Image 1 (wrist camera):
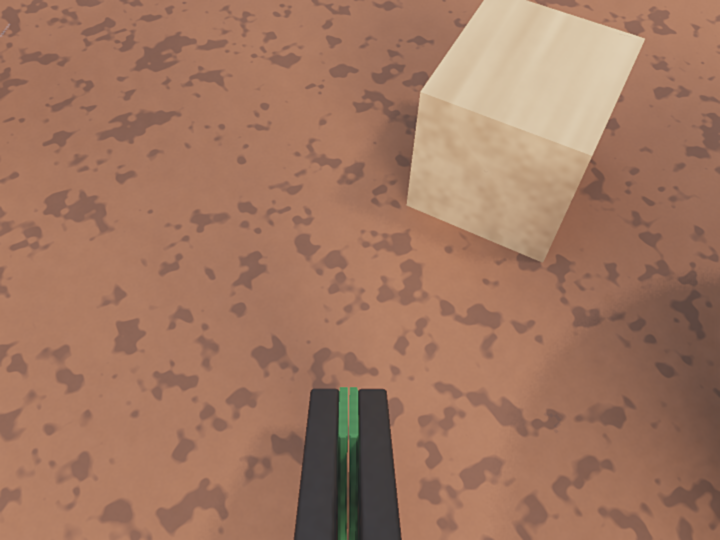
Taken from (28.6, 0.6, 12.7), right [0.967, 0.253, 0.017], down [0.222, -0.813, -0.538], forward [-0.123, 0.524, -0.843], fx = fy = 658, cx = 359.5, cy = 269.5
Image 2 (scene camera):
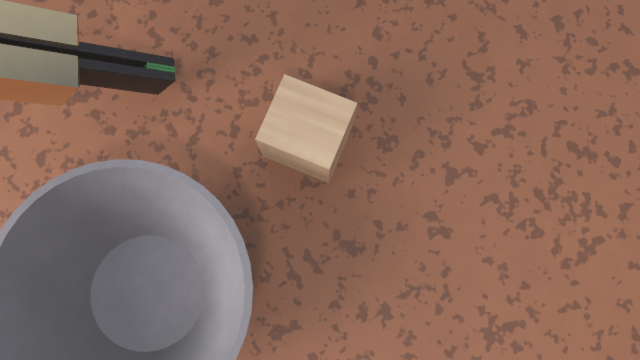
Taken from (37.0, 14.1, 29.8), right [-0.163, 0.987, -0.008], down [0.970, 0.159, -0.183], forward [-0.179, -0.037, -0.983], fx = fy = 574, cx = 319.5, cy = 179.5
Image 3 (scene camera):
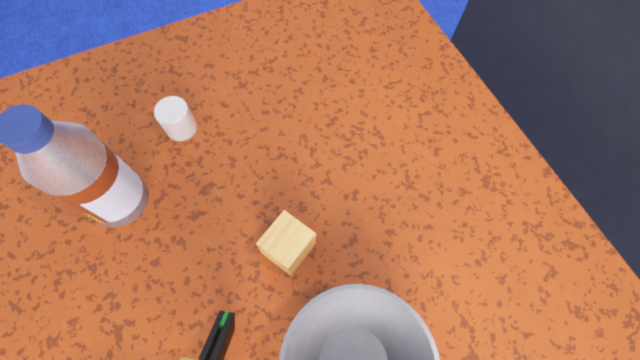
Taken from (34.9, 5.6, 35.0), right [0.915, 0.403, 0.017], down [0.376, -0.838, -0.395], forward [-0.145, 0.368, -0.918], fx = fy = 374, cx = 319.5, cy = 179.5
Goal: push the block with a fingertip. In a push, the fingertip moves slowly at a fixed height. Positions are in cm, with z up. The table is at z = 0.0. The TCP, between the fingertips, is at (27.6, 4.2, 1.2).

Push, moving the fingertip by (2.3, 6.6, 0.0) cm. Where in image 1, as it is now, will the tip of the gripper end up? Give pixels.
(522, 187)

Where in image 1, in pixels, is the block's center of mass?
(517, 127)

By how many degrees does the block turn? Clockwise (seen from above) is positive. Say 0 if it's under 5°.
-21
